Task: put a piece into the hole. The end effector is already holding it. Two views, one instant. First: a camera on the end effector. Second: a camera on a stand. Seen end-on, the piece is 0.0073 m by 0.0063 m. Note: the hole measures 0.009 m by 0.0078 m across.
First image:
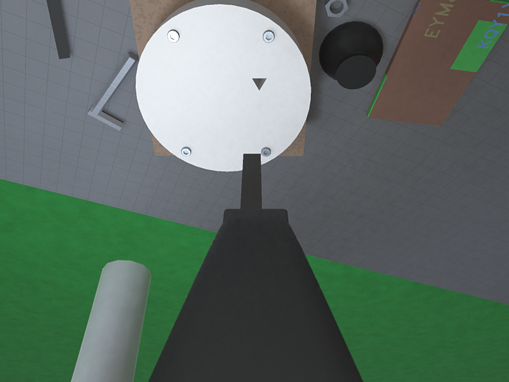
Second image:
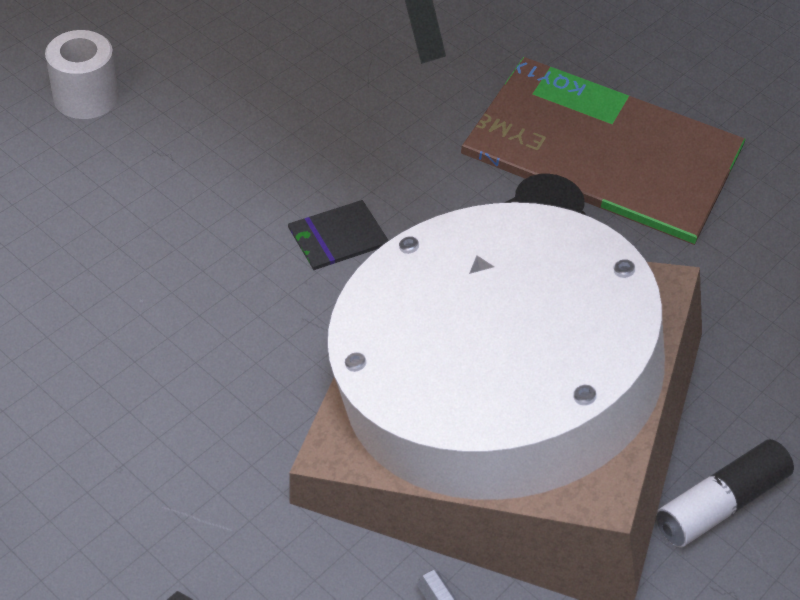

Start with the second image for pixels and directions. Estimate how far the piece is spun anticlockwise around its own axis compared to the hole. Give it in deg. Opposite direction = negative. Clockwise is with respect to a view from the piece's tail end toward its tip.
0
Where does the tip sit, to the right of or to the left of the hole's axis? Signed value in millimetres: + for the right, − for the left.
-2
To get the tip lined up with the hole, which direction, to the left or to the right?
Right
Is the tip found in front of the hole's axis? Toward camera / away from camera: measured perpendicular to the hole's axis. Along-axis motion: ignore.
Yes
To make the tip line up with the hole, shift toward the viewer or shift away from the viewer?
Away
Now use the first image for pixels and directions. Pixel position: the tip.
(252, 158)
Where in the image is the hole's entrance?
(259, 82)
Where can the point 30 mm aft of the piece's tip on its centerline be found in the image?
(251, 198)
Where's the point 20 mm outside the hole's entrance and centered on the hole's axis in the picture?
(259, 95)
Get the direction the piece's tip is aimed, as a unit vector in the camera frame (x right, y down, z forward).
[0.00, -0.55, 0.83]
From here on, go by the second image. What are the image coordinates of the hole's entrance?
(480, 265)
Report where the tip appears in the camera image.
(432, 56)
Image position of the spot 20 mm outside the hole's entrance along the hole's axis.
(471, 221)
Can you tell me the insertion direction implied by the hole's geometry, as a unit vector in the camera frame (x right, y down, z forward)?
[0.18, 0.68, 0.71]
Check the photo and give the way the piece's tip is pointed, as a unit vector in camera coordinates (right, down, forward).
[0.22, 0.69, 0.69]
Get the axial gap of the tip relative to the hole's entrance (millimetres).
88 mm
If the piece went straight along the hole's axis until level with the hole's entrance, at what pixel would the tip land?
(476, 273)
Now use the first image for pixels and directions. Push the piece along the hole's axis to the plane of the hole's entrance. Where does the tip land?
(252, 81)
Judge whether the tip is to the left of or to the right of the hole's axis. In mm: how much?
Left, 4 mm
